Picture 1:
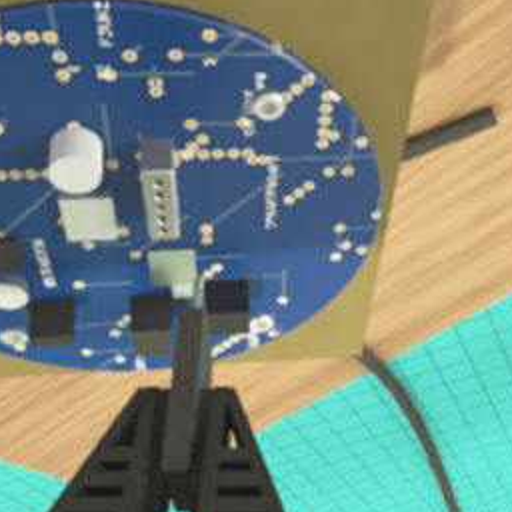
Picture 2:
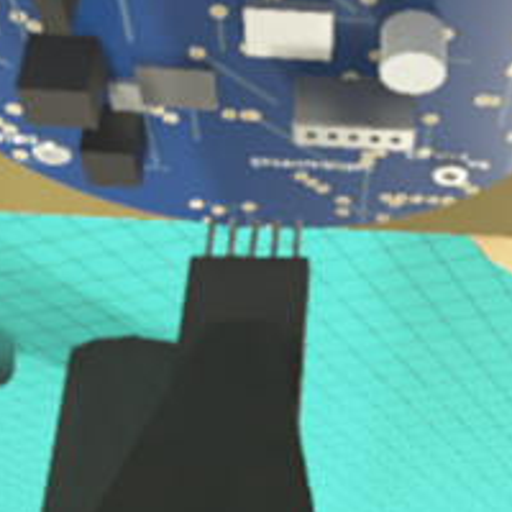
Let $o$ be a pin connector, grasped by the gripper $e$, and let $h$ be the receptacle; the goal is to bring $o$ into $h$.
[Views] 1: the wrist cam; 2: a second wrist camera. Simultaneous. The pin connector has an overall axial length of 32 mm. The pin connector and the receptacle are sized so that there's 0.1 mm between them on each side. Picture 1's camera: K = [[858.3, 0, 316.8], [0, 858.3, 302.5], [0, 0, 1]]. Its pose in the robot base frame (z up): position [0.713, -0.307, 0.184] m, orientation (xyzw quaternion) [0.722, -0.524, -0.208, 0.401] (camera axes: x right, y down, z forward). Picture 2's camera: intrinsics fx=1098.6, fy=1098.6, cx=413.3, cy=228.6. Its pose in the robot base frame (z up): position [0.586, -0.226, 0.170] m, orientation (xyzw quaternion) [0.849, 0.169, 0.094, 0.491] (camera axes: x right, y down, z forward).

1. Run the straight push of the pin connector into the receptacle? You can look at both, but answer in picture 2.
Not yet. Swing the pin connector's rear end 7 degrees to the far side, pivoting on its tip. Turn it 4 degrees clockwise, as seen from its rear end. Move the pin connector 11.0 mm right and 5.6 mm to the near side. Then push it straight in.
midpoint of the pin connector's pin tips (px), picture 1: [201, 300]
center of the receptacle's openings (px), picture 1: [161, 208]
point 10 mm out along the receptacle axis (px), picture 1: [161, 259]
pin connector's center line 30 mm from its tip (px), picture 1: [182, 480]
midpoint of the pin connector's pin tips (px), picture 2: [255, 220]
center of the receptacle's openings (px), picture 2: [353, 138]
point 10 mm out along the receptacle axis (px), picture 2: [350, 209]
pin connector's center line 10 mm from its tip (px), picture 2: [248, 290]
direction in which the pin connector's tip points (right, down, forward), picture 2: [0.00, -0.80, 0.60]
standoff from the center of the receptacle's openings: 9.1 mm
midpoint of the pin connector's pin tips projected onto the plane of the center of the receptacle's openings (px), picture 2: [261, 157]
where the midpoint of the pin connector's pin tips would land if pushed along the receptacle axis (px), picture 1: [198, 255]
